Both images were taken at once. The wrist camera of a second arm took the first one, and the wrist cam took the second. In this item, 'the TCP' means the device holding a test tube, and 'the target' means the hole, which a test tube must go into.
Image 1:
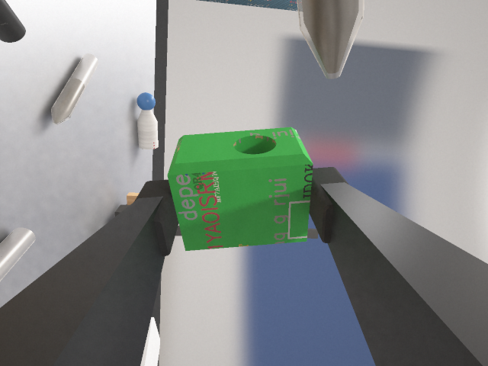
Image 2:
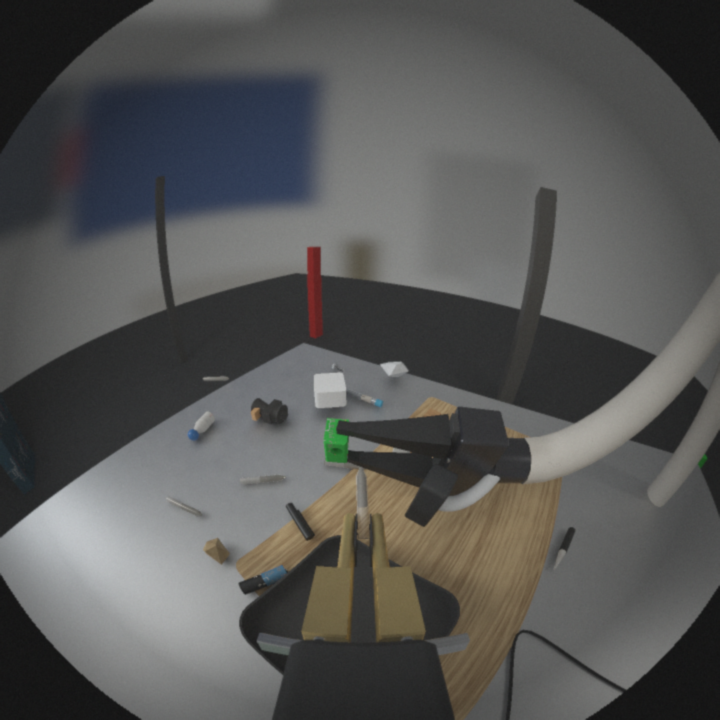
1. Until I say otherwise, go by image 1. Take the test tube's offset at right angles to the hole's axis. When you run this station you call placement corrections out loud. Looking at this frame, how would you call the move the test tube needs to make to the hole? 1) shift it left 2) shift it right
1
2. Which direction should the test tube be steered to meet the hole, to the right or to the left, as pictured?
It should be steered to the left.
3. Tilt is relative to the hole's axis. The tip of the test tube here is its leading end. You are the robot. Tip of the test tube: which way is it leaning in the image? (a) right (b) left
a
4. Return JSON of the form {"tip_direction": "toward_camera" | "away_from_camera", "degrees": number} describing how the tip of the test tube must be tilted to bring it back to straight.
{"tip_direction": "toward_camera", "degrees": 6.5}
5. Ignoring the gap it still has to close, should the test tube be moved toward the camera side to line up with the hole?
No
